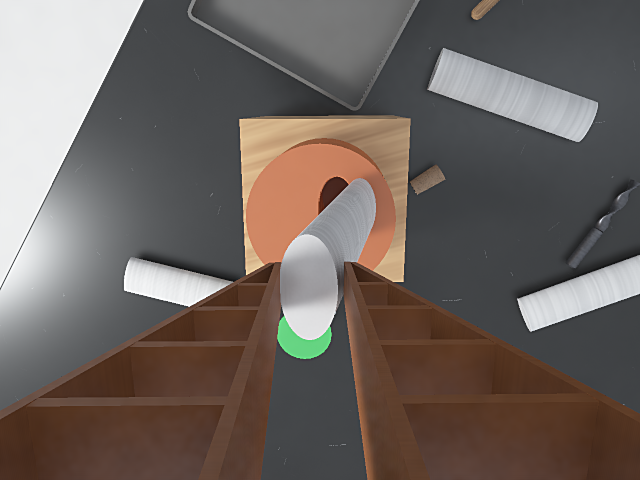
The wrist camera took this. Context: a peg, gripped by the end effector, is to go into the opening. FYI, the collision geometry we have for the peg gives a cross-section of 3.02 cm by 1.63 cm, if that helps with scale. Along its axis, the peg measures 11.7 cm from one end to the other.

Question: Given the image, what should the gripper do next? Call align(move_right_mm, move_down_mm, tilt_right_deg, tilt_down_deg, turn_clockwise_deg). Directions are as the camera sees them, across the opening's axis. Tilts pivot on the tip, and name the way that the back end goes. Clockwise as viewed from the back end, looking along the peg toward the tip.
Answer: align(-11.2, 0.4, 8, 1, 0)
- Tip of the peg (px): [359, 208]
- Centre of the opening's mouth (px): [336, 208]
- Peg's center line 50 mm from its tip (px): [344, 231]
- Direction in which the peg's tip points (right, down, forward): [0.20, -0.24, 0.95]

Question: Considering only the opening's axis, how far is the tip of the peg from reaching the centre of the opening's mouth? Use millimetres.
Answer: Hard to tell when looking along the axis: probably 0 to 8 mm. A look from the side would help.
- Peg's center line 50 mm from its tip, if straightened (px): [362, 233]
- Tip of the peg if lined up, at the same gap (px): [336, 209]
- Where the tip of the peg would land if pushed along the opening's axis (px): [359, 208]
